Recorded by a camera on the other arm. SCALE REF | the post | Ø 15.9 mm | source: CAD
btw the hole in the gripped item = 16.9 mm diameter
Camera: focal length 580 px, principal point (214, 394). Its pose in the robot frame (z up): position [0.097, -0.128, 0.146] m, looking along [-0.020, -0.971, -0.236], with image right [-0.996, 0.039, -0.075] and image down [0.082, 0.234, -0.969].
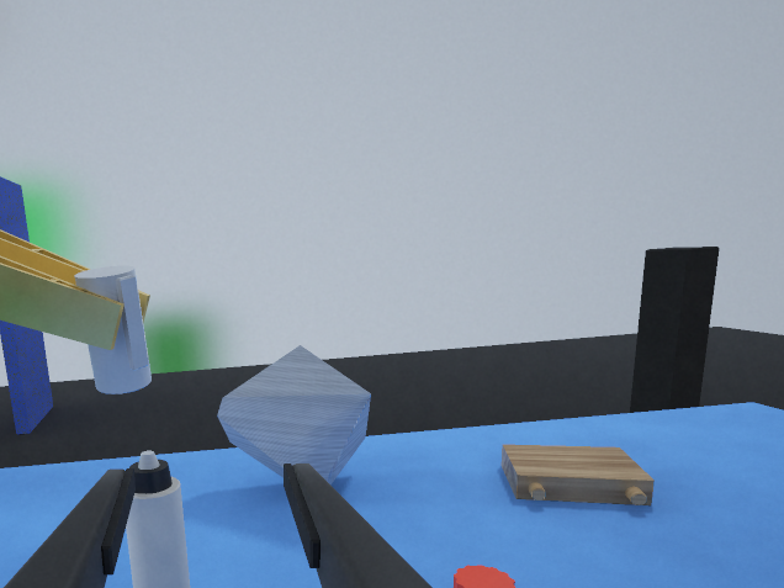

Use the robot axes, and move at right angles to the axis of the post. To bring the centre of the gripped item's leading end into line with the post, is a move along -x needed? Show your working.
Move right ≈ 5.4 mm, along [-0.99, -0.12, 0.00]
Move farther from the camera ≈ 6.5 mm, along [0.12, -0.99, 0.00]
x: 5.4 × -0.99 + 6.5 × 0.12 = -4.6 mm
Answer: yes
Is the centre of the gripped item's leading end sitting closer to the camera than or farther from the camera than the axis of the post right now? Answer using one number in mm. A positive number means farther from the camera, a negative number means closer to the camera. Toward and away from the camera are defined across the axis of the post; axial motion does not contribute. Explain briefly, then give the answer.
Bottom at (124, 383), post at (147, 452)
Gap along the axis ≈ 27.8 mm
Pushed straight on, it lands at (132, 460)
Its miss has a component of 6.0 px closer to the camera
Scale that way ≈ 0.92 px/mm
Offset = 6.0 / 0.92 = 6.5 mm
Answer: -6.5
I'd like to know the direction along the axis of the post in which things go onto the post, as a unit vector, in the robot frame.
[0.00, 0.00, -1.00]
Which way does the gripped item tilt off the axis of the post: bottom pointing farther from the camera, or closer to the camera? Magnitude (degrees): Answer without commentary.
8° farther
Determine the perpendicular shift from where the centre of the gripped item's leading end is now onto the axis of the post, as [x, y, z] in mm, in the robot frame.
[-4.6, -7.1, 0.0]
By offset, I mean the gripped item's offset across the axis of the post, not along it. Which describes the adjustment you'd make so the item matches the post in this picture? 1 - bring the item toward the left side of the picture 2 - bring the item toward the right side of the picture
2
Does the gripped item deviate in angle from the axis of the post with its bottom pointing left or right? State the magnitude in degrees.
3° right
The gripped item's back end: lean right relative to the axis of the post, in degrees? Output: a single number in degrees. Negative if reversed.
-3
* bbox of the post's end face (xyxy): [140, 450, 153, 455]
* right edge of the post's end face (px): (153, 452)
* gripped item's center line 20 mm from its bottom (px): (114, 327)
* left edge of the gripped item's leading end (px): (96, 388)
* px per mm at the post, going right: 2.8
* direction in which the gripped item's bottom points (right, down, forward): [0.10, 0.92, 0.37]
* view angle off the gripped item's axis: 70°
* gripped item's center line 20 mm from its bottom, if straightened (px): (117, 325)
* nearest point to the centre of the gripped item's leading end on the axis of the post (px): (139, 378)
